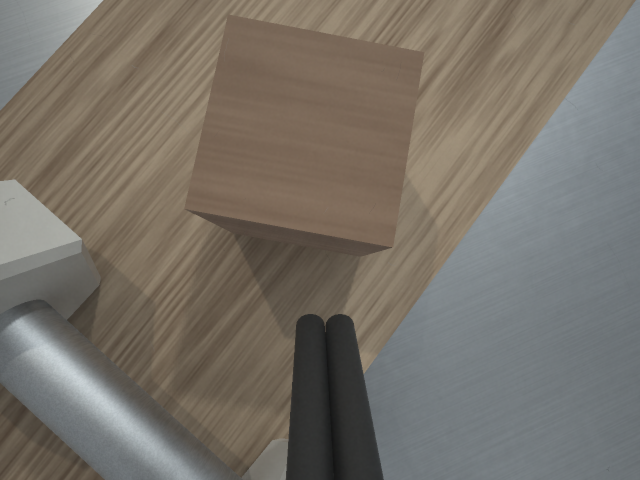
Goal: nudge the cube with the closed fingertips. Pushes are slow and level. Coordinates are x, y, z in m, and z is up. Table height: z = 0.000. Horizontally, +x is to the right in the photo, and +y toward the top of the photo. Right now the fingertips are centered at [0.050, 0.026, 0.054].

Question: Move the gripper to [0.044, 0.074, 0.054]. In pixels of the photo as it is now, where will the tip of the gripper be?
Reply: [303, 175]

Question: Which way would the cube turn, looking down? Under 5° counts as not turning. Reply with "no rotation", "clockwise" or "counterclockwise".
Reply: no rotation

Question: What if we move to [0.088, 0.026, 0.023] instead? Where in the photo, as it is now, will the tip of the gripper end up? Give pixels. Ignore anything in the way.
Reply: [418, 320]

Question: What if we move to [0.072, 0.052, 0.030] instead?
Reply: [380, 251]
